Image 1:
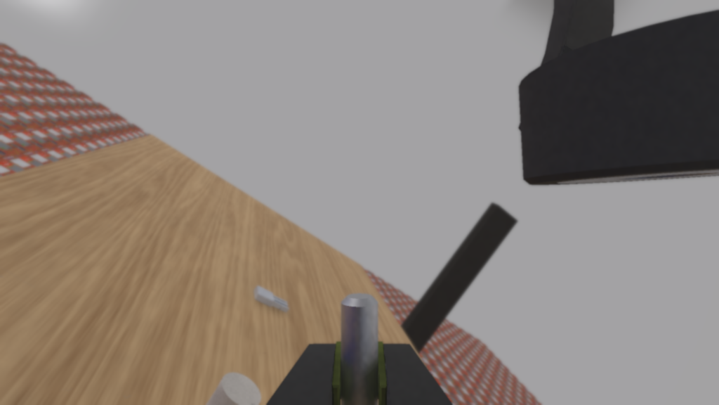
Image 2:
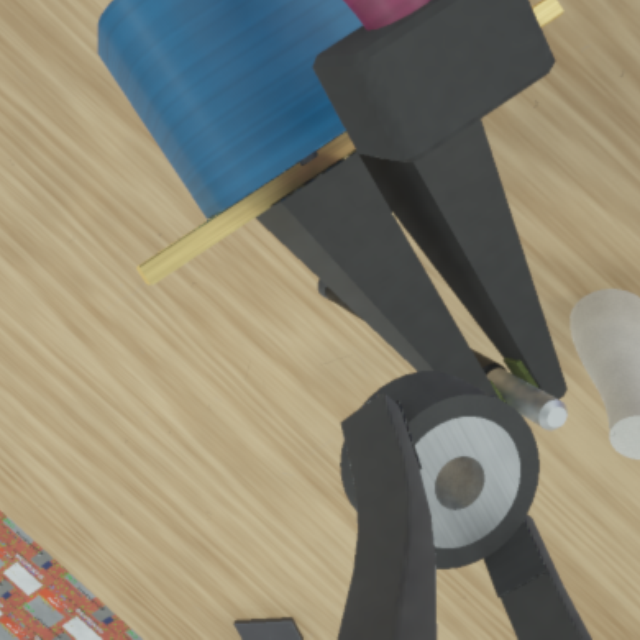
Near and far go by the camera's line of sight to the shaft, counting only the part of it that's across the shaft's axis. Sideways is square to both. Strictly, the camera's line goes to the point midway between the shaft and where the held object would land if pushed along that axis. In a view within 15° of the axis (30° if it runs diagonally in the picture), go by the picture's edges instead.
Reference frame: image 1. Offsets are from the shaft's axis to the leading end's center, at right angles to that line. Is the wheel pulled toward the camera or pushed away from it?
pulled
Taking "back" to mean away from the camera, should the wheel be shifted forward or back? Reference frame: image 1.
back
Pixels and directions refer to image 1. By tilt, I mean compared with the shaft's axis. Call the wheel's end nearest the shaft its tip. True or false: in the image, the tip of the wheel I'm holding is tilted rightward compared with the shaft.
True
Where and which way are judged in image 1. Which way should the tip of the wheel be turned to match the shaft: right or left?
Left
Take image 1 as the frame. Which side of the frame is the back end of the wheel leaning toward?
Left
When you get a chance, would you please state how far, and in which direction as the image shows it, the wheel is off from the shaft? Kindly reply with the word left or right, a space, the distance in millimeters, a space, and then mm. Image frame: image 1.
right 48.6 mm
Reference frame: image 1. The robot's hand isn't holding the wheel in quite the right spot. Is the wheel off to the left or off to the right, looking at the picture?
It's off to the right.
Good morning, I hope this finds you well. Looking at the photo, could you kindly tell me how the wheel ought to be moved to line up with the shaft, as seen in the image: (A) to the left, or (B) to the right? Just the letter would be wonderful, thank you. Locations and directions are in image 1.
A
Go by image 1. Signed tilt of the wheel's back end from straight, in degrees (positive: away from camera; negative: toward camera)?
-2°
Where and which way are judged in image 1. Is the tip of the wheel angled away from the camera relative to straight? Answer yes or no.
yes
